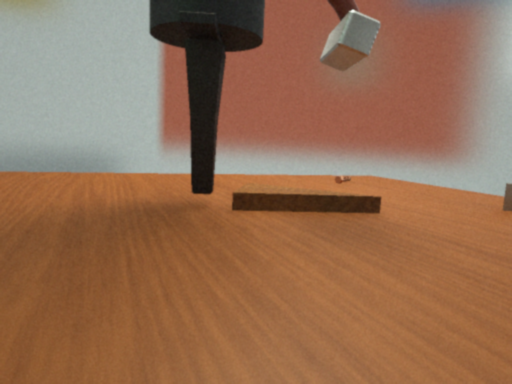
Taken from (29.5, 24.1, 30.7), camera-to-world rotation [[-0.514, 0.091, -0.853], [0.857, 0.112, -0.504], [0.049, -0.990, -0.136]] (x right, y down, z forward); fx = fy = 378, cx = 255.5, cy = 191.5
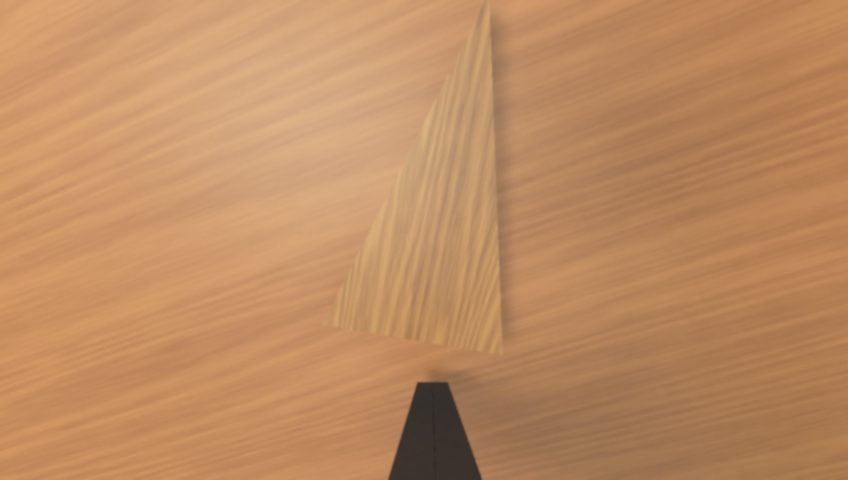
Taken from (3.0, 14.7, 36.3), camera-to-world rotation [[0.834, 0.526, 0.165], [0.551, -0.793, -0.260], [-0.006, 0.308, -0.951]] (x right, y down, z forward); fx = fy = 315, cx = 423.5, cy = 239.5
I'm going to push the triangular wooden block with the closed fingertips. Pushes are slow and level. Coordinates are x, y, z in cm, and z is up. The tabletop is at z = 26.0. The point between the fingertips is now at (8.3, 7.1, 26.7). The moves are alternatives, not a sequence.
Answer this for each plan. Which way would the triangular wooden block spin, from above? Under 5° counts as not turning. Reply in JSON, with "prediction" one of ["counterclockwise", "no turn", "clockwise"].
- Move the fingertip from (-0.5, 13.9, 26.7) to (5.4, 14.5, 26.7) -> {"prediction": "clockwise"}
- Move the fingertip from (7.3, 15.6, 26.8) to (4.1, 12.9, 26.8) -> {"prediction": "counterclockwise"}
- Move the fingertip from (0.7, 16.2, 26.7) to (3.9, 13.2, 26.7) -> {"prediction": "clockwise"}
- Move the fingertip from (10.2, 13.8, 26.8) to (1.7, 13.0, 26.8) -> {"prediction": "counterclockwise"}
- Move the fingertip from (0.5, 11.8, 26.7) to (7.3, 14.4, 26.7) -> {"prediction": "clockwise"}
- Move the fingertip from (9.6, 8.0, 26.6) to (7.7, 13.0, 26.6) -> {"prediction": "counterclockwise"}
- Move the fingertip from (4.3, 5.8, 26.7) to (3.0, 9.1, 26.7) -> {"prediction": "clockwise"}
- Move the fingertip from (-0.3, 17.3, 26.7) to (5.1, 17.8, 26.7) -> {"prediction": "clockwise"}
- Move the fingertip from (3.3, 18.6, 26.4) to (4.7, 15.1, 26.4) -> {"prediction": "counterclockwise"}
